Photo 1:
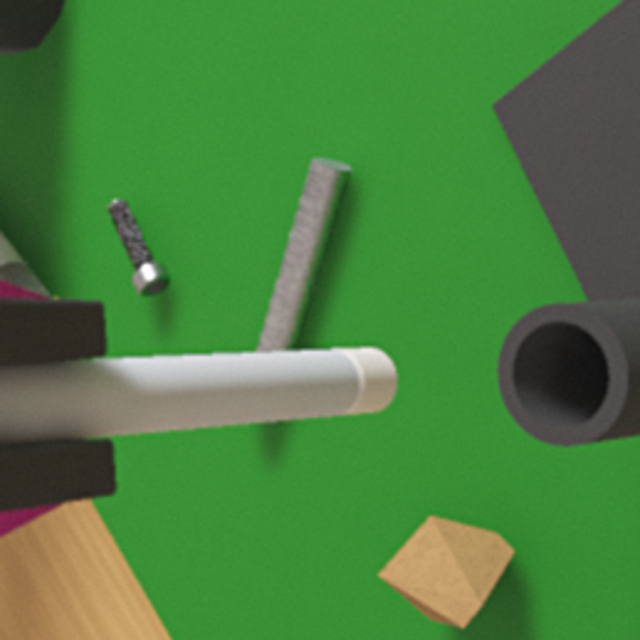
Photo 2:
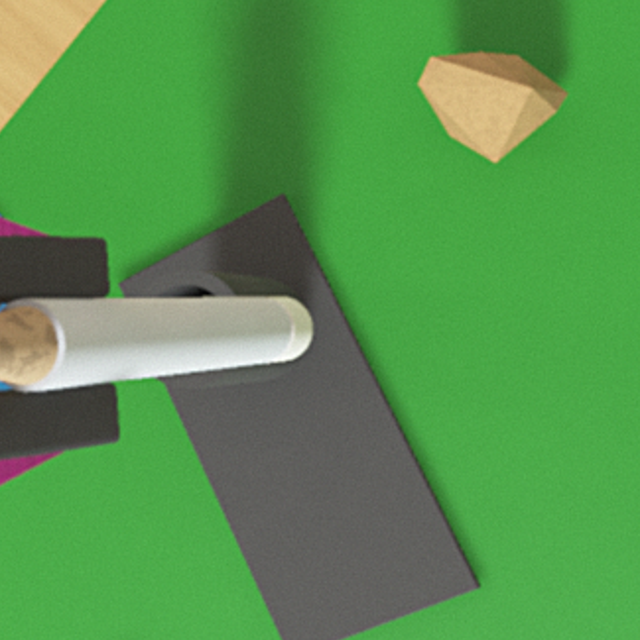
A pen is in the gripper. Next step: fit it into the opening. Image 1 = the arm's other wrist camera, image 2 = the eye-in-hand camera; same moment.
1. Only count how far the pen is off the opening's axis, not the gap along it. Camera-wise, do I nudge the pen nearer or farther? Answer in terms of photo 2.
farther

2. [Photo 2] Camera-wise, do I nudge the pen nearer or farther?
farther

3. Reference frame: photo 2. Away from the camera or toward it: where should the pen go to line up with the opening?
Away from it

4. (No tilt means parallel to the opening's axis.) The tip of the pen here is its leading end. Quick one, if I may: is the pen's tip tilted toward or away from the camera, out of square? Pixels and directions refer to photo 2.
Toward
